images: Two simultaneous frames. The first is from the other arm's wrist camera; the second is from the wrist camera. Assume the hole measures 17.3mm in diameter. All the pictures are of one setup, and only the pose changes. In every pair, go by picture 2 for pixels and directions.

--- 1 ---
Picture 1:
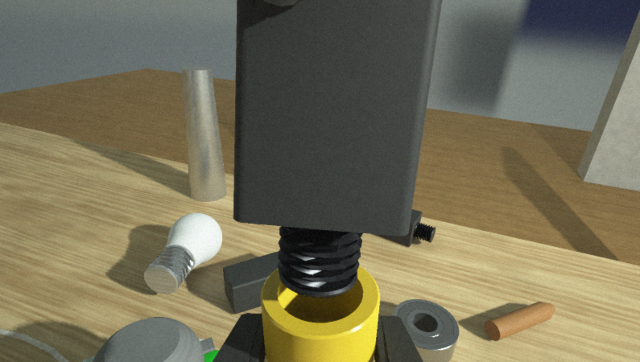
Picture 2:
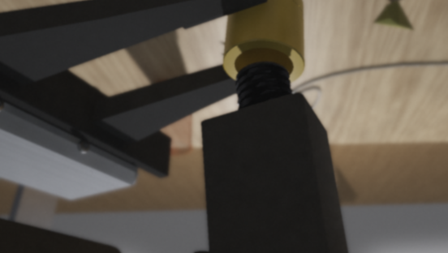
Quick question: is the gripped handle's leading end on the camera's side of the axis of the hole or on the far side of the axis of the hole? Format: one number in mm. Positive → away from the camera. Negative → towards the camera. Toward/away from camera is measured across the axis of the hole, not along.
-0.4
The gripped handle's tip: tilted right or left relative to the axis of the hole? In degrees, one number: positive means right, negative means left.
-8
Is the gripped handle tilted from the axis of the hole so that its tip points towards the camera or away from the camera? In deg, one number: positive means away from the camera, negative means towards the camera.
0
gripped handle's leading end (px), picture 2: (262, 76)

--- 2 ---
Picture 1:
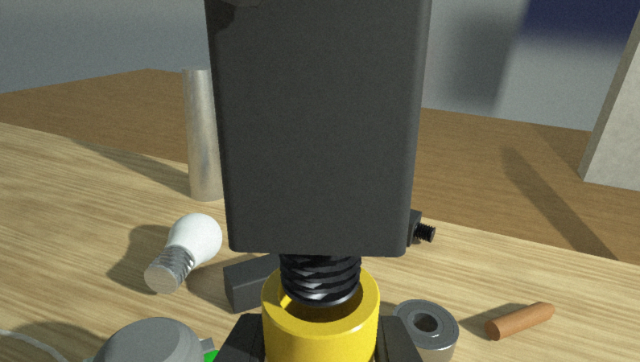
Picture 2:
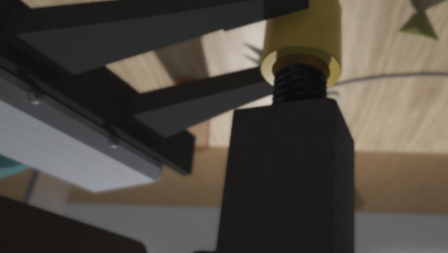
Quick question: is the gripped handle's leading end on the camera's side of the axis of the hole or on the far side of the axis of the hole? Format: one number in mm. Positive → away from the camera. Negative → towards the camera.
0.0
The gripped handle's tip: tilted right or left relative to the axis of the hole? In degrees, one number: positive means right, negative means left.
0
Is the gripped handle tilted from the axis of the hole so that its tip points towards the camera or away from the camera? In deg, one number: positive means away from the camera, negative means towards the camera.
0
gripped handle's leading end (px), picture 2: (300, 78)

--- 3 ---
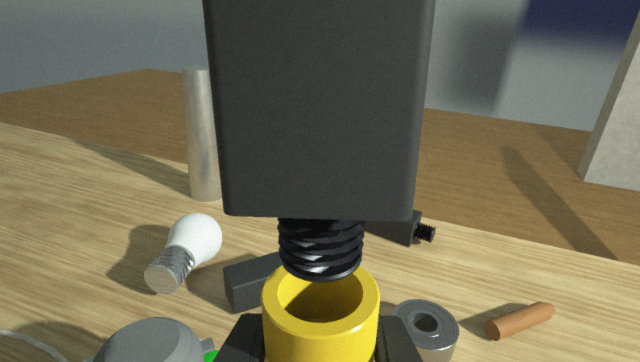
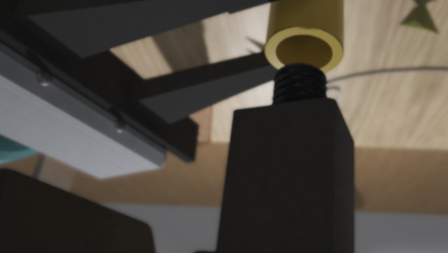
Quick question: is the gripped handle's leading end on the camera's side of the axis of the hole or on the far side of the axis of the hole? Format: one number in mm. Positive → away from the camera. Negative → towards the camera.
0.3
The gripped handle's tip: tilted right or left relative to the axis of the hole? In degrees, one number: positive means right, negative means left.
0
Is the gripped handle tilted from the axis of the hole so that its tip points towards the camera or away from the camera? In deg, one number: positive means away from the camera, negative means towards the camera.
0
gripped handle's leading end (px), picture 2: (300, 78)

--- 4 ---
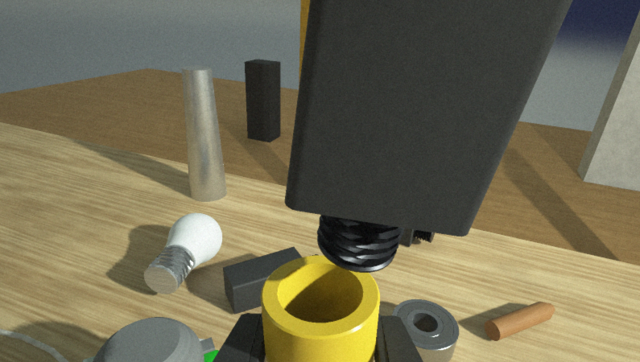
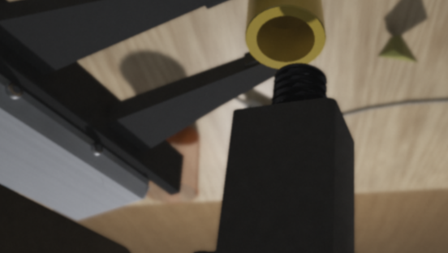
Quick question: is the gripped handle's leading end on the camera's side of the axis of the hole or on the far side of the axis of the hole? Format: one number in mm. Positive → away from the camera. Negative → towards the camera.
5.8
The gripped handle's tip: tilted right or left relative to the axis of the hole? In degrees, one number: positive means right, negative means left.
5
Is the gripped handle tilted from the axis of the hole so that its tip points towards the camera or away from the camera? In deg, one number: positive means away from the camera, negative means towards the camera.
-10
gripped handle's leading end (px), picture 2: (300, 78)

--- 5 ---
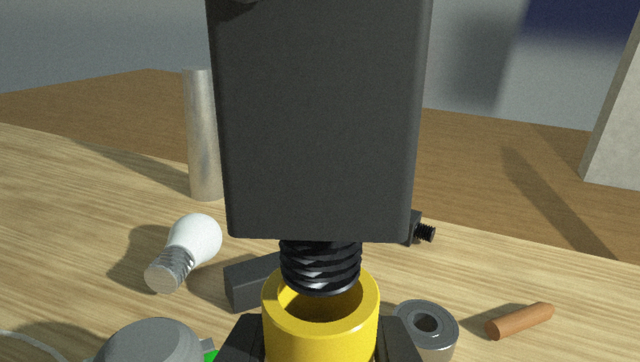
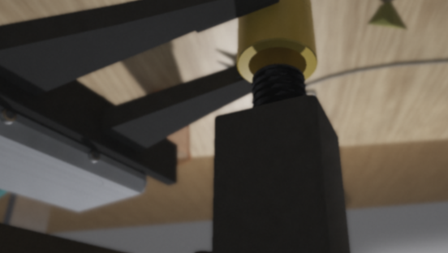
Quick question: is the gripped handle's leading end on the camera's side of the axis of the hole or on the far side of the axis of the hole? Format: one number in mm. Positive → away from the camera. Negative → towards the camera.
0.0
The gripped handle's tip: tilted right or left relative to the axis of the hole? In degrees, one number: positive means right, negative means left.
0
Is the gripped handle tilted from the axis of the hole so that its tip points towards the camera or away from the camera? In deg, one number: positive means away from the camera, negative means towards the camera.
0
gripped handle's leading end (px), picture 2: (278, 78)

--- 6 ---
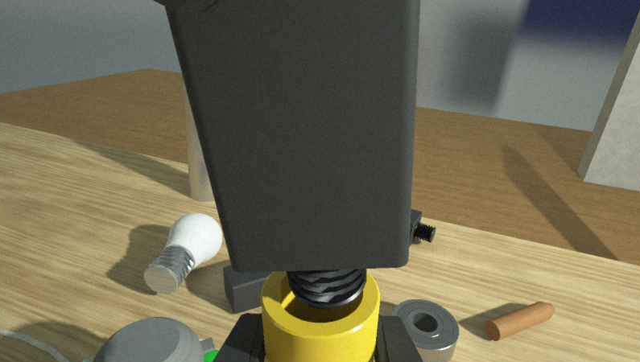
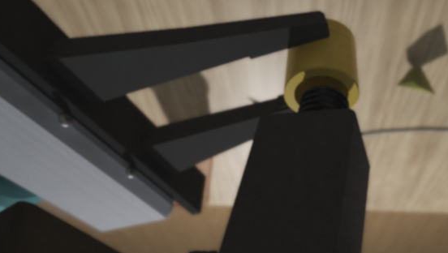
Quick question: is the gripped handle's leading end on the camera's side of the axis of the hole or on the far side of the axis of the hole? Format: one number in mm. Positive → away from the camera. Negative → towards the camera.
1.2
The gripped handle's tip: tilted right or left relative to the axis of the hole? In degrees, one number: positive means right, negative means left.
8
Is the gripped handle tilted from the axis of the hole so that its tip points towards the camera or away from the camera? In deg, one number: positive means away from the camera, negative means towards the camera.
2
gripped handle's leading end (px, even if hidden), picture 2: (325, 102)
